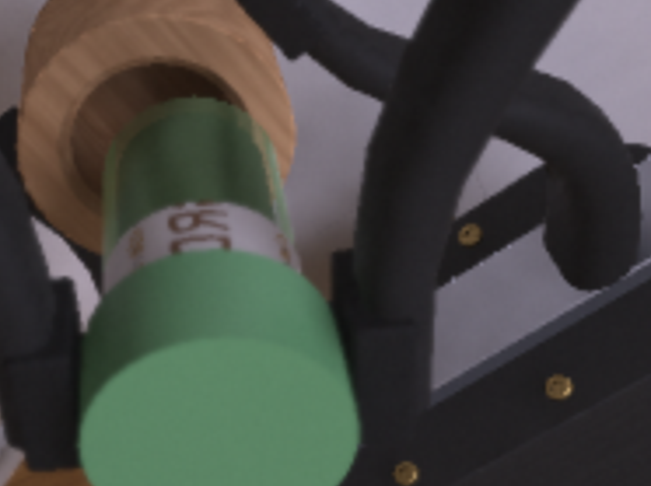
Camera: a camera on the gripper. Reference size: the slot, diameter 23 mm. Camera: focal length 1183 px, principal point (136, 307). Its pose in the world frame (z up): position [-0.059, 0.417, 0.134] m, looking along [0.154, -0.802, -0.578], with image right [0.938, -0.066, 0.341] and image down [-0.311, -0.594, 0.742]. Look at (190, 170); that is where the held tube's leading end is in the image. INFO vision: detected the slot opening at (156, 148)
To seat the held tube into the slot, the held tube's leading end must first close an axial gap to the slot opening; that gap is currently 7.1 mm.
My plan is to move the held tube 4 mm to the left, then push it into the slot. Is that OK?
No. Swing the held tube's rear end 2° nearer to the camera, pivoting on its tip. Then make that move, and guide it straight in.
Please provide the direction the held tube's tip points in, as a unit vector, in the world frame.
[0.29, -0.26, -0.92]
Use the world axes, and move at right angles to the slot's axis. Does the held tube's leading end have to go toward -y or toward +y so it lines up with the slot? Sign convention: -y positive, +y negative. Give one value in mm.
0
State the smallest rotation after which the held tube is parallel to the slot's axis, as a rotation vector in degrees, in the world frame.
[-2, 1, -1]
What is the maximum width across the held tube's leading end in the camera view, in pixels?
155 px
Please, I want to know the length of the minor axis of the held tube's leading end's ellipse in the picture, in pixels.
132 px
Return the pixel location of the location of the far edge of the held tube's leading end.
(197, 233)
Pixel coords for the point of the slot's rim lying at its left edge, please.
(71, 159)
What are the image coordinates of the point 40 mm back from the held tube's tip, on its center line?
(211, 376)
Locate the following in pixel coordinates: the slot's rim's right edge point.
(241, 137)
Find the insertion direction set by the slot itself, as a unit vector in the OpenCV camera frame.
[-0.03, -0.58, 0.81]
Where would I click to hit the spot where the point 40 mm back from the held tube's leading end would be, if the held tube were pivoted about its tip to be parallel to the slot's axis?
(218, 363)
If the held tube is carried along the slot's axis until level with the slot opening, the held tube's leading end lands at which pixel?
(186, 144)
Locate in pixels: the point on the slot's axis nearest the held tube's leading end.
(159, 174)
